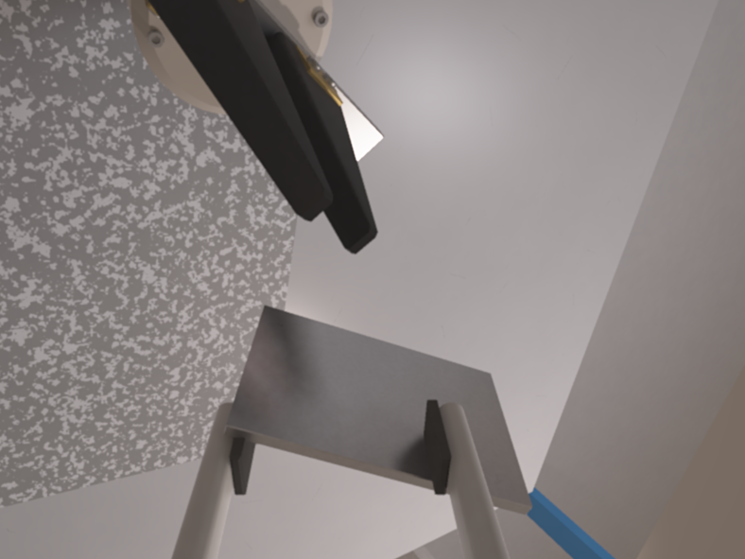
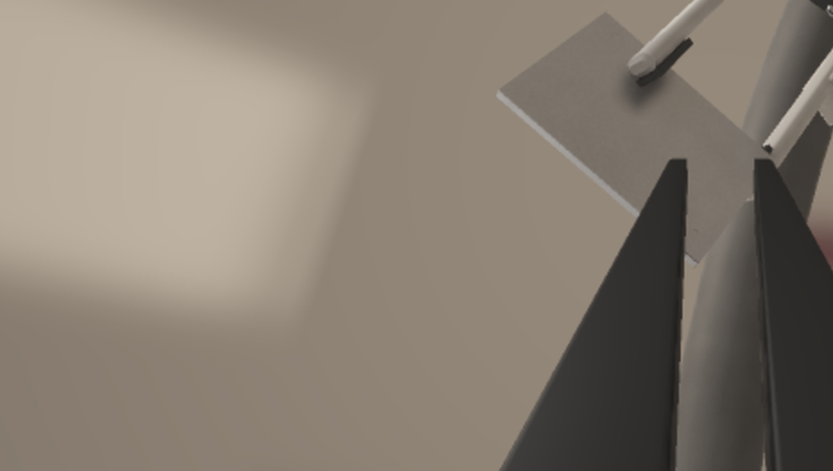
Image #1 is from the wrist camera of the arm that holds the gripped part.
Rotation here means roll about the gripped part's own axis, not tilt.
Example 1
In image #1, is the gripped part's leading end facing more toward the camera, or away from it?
away
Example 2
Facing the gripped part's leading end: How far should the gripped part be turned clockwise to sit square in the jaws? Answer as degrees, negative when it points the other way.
18
